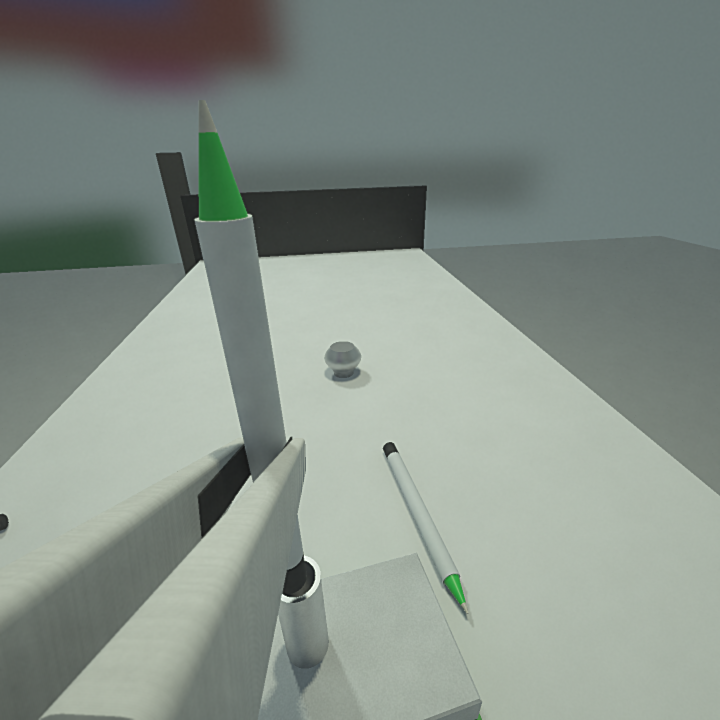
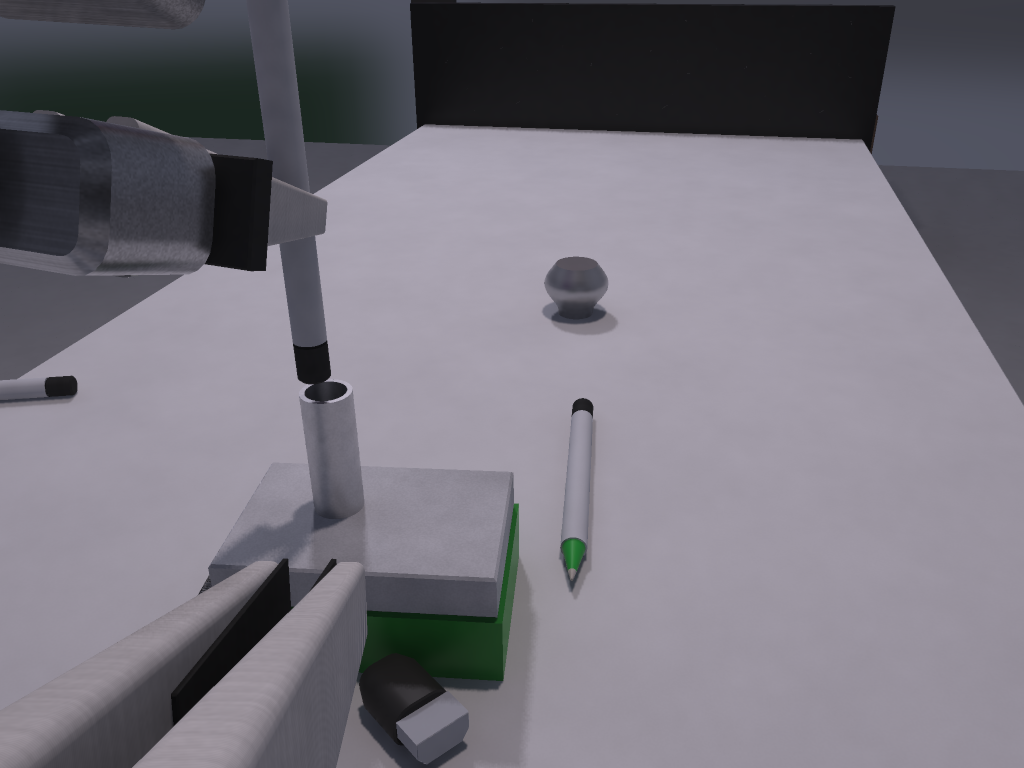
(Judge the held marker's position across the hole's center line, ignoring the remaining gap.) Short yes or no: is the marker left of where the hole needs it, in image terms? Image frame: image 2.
Yes

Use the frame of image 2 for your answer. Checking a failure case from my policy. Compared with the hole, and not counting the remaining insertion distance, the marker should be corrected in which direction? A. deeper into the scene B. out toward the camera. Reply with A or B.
A

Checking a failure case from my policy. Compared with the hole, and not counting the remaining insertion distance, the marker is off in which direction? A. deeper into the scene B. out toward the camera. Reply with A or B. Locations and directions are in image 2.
B
